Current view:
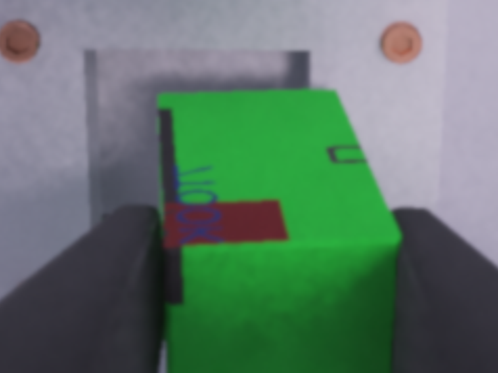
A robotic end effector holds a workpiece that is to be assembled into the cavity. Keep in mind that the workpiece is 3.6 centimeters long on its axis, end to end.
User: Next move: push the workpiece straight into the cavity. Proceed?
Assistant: No. Swing the workpiece's rear end 5° to the left, pivoting on its tip. Shift the workpiece 5.7 mm to the left. Then guide it straight in.

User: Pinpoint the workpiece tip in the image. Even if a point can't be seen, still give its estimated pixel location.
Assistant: (246, 171)

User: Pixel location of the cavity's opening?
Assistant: (198, 154)

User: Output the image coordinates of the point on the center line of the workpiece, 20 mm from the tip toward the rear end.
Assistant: (264, 256)

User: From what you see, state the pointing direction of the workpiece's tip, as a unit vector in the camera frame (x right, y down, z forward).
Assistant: [-0.13, -0.32, 0.94]

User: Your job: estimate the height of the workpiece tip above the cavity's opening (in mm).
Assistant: 4.4 mm

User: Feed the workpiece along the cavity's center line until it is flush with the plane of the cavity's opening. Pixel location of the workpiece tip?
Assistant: (246, 155)

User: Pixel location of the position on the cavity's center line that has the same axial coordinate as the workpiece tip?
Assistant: (197, 169)

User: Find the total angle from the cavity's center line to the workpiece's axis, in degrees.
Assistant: 5°
